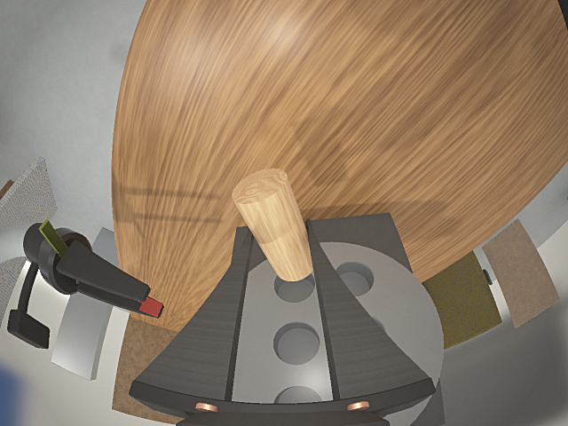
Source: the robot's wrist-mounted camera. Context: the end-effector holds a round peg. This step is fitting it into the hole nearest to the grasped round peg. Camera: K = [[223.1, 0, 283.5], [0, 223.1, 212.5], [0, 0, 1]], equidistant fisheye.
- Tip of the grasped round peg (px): (295, 263)
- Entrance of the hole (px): (294, 283)
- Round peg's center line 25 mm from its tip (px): (284, 240)
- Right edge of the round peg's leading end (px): (315, 256)
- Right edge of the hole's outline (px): (314, 279)
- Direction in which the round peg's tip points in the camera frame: [0.31, 0.73, 0.61]
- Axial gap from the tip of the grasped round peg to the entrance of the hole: 34.6 mm
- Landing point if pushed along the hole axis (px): (298, 283)

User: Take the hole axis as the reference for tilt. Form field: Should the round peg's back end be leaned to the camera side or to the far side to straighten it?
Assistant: The back end should be leaned 7° to the camera side.

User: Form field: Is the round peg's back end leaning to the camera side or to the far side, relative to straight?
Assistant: The back end leans 7° to the far side.
